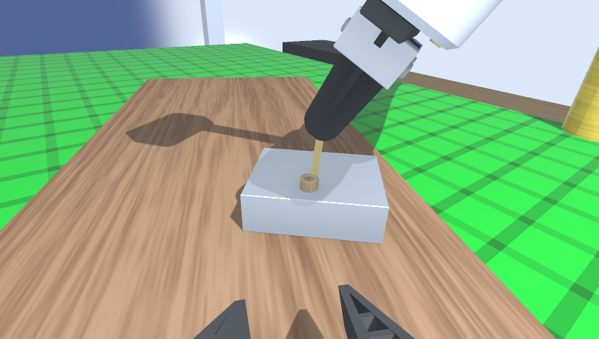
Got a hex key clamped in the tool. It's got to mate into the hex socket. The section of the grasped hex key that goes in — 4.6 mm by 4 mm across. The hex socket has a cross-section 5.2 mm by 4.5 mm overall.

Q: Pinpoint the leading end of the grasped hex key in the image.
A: (313,173)
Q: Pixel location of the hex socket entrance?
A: (309,177)
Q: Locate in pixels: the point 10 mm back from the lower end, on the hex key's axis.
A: (316,156)
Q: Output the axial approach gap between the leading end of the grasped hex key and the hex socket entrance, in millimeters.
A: 4
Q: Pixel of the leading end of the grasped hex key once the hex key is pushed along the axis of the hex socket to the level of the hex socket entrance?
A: (313,180)
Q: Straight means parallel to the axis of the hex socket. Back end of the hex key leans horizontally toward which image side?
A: Right
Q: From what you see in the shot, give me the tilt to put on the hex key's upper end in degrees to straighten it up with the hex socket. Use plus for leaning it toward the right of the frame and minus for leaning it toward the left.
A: -6°
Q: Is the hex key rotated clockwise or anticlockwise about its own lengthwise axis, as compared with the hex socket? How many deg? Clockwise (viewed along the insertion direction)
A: Unclear from this view: probably between 16 deg clockwise and 39 deg anticlockwise. I'd look again from closer, or from another side.
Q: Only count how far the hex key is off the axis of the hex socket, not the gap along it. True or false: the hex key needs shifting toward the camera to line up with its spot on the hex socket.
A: False
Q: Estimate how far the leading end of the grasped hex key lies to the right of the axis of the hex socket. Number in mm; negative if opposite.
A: 2
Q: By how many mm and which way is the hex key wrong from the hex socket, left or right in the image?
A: 2 mm right
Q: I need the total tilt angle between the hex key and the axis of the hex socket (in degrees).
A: 6
